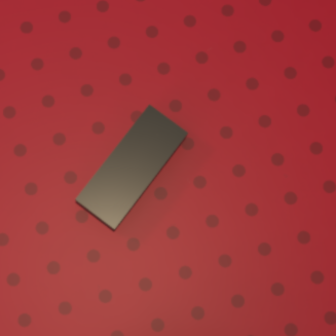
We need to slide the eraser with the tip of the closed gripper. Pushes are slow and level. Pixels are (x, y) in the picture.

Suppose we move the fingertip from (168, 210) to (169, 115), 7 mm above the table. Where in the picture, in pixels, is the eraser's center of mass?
(131, 168)

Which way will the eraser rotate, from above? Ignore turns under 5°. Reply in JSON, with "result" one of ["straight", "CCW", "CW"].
{"result": "CCW"}
